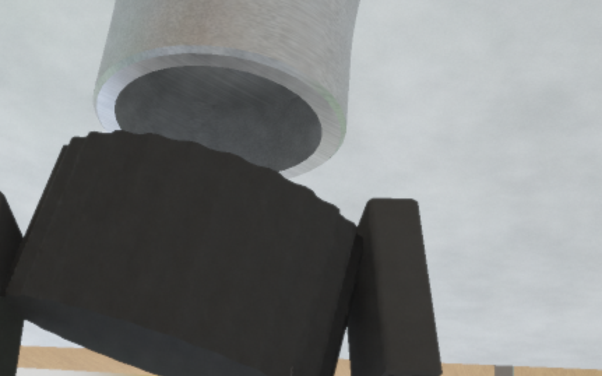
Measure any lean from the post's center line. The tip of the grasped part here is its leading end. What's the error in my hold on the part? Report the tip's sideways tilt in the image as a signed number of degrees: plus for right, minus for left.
10°
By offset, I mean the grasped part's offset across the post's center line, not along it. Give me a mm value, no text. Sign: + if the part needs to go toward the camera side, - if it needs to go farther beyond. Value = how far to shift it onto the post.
-2.5
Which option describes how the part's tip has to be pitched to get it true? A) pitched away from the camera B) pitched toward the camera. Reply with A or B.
A
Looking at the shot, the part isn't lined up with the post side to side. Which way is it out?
Right
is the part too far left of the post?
no
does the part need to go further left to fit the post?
yes
